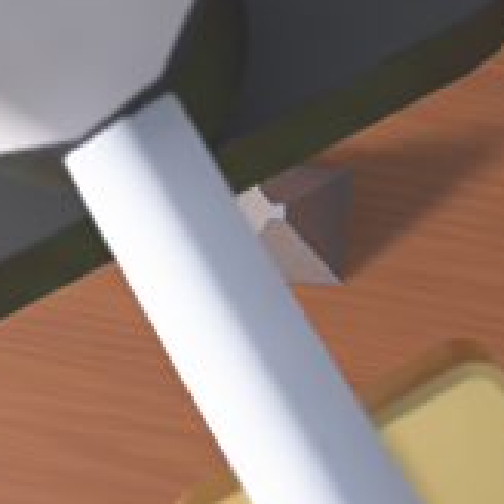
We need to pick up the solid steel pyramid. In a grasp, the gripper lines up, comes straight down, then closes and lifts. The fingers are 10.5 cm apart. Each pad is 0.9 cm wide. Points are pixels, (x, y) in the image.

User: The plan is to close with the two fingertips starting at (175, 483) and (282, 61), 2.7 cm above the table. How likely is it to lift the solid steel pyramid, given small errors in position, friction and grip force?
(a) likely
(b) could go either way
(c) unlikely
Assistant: b
